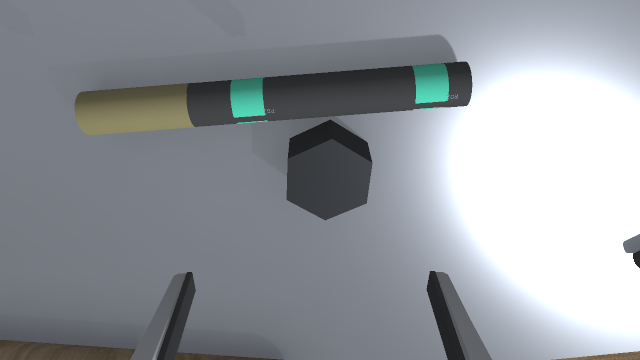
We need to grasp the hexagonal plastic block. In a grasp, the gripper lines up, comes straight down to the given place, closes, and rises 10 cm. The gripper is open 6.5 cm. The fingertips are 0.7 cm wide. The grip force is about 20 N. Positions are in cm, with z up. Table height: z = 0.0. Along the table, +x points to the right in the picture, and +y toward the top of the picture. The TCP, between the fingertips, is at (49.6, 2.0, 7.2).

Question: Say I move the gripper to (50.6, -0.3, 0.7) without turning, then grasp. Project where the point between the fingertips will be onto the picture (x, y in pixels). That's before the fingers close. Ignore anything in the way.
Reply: (336, 211)

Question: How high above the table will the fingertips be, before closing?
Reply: 0.7 cm

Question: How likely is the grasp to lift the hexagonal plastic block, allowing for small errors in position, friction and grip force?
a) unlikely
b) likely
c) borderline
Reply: a
